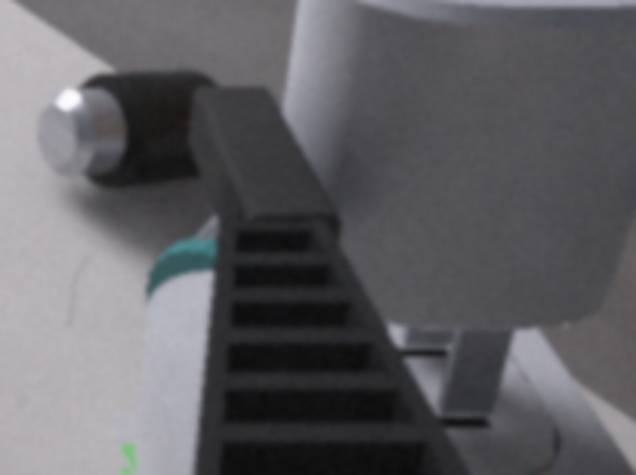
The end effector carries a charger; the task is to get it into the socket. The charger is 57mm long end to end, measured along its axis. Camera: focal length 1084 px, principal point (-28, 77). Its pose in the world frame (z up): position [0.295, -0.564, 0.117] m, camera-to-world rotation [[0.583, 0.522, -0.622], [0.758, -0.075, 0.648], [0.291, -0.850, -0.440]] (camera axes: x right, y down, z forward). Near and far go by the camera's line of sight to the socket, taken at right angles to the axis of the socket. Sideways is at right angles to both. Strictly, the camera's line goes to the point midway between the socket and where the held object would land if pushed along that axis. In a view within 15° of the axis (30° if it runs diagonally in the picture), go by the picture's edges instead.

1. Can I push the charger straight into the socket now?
Yes. It's lined up and straight, so slide it straight in.
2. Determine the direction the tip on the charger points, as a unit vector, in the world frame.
[0.20, 0.22, -0.96]
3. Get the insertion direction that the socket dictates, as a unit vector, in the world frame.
[0.18, 0.24, -0.95]
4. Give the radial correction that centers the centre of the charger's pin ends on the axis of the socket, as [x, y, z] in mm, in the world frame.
[0.1, 0.1, 0.0]
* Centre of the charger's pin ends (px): (403, 376)
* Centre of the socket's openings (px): (402, 386)
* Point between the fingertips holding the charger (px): (422, 116)
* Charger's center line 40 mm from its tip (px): (465, 99)
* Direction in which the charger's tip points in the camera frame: [0.00, 0.90, 0.44]
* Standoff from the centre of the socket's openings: 1.6 mm
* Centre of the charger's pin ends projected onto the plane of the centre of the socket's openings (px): (401, 386)
